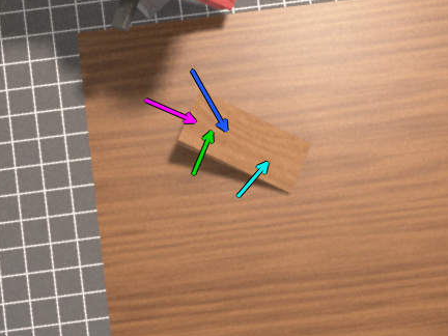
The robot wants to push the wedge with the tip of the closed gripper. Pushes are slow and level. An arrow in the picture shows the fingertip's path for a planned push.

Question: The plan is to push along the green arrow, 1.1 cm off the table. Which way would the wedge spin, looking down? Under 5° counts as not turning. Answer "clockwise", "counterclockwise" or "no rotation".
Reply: clockwise

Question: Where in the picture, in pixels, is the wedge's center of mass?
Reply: (229, 136)

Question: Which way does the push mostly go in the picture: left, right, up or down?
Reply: up

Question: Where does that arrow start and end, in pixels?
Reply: From (193, 173) to (211, 132)
